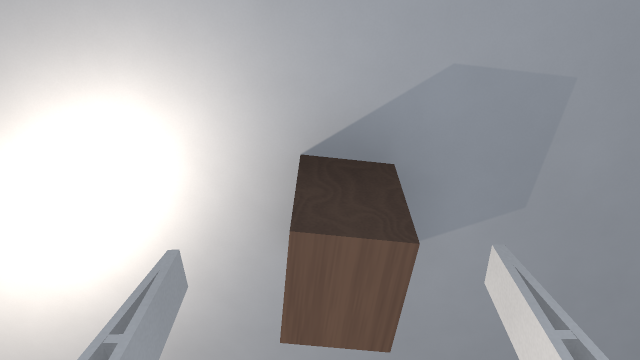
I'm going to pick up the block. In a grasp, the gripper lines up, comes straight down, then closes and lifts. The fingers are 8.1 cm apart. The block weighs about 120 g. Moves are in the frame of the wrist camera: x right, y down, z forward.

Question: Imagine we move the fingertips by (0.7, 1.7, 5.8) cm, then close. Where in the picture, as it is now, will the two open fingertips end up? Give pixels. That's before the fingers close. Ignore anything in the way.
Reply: (247, 278) and (446, 276)

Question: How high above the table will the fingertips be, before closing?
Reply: 6.3 cm

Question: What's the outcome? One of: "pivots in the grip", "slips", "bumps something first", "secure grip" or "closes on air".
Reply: secure grip

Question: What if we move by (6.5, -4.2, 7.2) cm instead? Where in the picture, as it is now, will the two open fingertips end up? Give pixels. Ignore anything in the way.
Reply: (383, 138) and (569, 134)

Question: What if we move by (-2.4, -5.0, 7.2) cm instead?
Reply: (183, 120) and (366, 115)

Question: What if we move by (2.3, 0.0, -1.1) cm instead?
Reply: (263, 278) and (602, 273)

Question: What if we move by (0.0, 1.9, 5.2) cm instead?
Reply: (227, 287) and (433, 285)

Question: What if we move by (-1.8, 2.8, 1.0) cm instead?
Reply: (133, 354) and (410, 352)

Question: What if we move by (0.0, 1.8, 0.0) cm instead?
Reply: (183, 336) and (488, 333)
